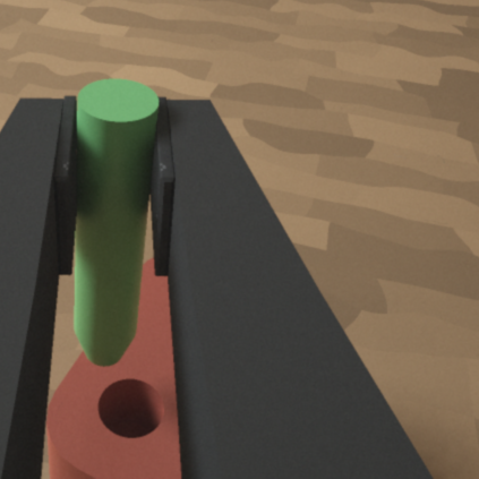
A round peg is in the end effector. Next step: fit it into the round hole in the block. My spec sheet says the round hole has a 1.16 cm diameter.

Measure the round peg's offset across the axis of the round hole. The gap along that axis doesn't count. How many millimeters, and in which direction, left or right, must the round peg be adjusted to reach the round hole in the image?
5.0 mm, right
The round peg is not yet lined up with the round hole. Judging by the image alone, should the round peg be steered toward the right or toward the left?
Toward the right
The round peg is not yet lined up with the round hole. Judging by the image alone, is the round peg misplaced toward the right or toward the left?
Toward the left
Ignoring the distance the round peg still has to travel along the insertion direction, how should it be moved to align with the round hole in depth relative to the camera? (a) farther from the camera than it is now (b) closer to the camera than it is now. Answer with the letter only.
b
